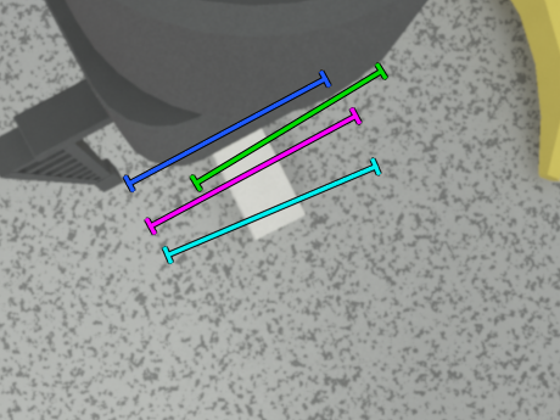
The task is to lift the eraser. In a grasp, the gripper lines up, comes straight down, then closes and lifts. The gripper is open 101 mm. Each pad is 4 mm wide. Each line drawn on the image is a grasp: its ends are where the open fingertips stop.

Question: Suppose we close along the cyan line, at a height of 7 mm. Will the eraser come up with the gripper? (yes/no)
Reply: yes
